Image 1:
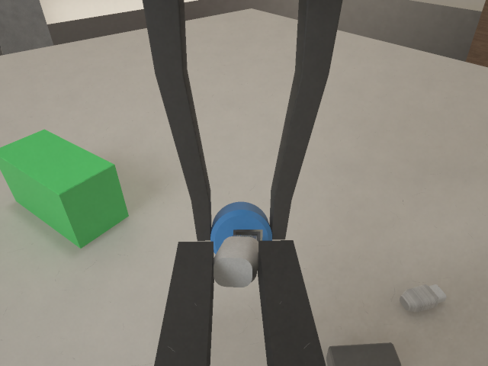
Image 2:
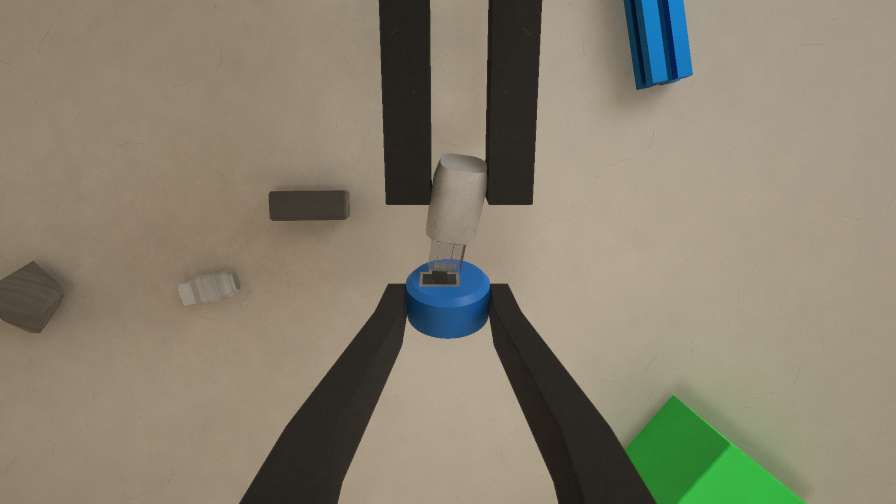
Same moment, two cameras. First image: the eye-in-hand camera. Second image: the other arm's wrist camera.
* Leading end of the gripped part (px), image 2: [444, 266]
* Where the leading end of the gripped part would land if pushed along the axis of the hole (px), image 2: [444, 280]
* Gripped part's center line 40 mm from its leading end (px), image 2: [462, 168]

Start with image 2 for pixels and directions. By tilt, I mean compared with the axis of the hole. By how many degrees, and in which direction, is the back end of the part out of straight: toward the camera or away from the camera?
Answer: 7°, toward the camera

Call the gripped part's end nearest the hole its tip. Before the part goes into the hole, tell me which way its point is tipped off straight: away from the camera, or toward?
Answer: Away
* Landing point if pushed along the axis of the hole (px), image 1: [244, 237]
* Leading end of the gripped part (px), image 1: [245, 241]
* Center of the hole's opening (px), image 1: [247, 238]
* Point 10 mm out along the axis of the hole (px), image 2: [439, 255]

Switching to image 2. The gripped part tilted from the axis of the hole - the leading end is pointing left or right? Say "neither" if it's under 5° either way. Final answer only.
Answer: Left
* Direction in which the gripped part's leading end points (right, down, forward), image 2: [-0.15, 0.79, 0.59]
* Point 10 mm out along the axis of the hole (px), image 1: [248, 246]

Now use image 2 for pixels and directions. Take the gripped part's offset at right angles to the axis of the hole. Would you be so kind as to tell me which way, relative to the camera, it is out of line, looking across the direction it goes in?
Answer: Toward the camera
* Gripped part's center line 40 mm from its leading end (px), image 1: [233, 270]
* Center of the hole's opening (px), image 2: [439, 279]
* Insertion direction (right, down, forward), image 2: [0.00, 0.87, 0.50]

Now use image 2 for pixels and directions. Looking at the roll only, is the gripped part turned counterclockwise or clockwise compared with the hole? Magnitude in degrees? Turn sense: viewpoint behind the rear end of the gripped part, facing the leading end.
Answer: 0°

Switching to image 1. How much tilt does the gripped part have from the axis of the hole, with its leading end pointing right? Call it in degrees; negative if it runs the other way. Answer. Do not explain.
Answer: 8

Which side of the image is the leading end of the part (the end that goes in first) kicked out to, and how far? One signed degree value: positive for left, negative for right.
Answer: -8°
